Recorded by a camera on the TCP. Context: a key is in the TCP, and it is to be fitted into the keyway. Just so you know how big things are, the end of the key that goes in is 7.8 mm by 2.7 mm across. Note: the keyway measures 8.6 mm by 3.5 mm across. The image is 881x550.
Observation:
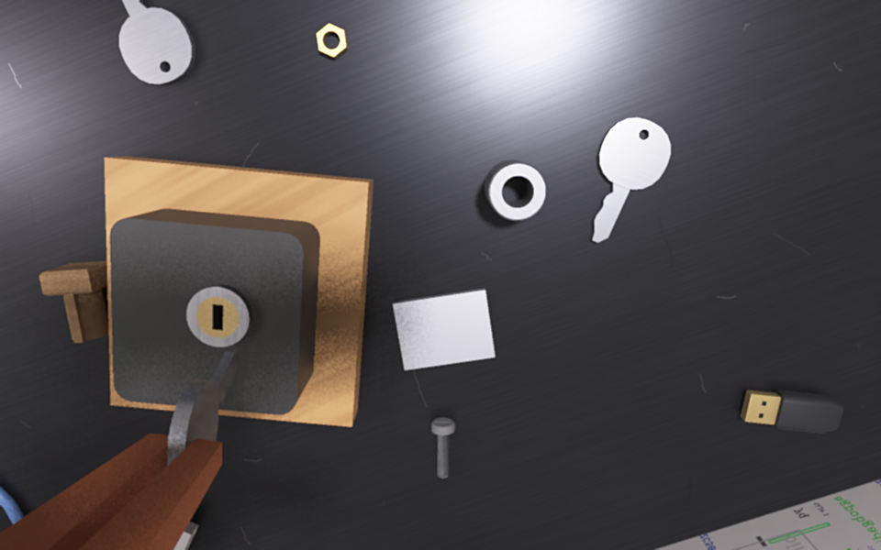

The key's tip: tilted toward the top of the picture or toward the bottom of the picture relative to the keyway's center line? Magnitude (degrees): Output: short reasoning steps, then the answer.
Tip at [233, 357]
30 mm back along its center line: [201, 421]
If it were straight, that would be at [192, 400]
The difference has a component of 22.3 px toward the bottom of the picture
At about 3.74 px/mm, that's 22.3 / 3.74 = 6.0 mm
Its rear end leans asin(6.0 / 30) = 12° that way, so its tip points toward the top of the picture
Answer: 12° up
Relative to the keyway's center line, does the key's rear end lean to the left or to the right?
Right
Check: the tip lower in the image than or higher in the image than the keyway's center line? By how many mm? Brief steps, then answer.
Tip at [233, 357], keyway at [217, 317]
Gap along the axis ≈ 18.7 mm
Pushed straight in, it lands at [253, 337]
Its miss has a component of 20.3 px toward the bottom of the picture
Scale that way ≈ 2.97 px/mm
Offset = 20.3 / 2.97 = 6.8 mm
Answer: 6.8 mm lower
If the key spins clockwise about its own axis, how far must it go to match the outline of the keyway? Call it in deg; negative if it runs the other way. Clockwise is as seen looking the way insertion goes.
0
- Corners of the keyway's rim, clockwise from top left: [212, 304], [223, 305], [223, 330], [212, 329]
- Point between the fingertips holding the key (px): [188, 446]
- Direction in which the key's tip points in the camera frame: [-0.04, -0.41, 0.91]
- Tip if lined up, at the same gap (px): [194, 335]
